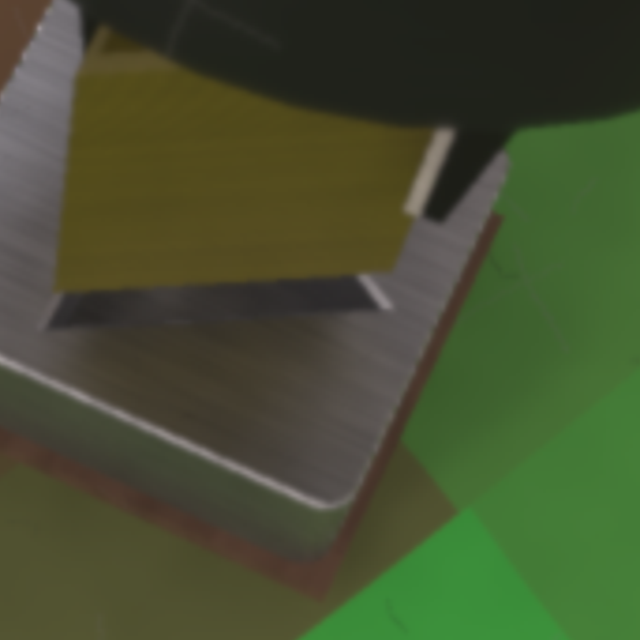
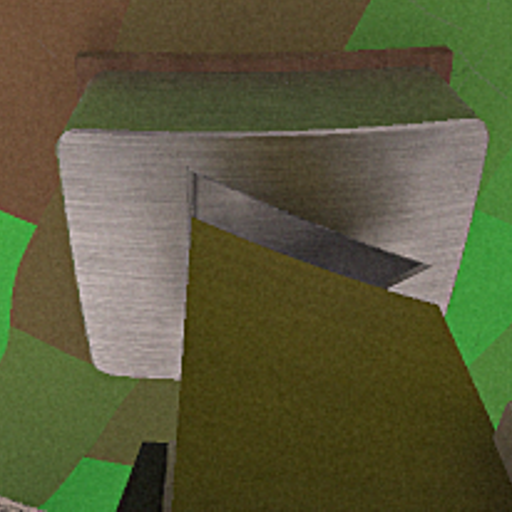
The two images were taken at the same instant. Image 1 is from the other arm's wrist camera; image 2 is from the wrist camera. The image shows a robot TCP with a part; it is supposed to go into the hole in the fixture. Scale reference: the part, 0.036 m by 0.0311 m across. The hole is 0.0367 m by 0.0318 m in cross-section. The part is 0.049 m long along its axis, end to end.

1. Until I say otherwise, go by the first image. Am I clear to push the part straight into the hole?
Yes. It's lined up and straight, so push it straight in.
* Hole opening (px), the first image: [205, 226]
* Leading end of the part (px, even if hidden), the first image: [212, 198]
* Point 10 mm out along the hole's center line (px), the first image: [214, 184]
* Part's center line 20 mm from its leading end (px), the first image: [232, 108]
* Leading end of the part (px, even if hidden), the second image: [278, 315]
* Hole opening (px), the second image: [273, 280]
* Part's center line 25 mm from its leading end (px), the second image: [298, 480]
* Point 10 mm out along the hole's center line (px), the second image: [280, 332]
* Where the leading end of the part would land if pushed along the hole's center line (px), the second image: [274, 280]
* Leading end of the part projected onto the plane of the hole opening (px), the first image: [205, 226]
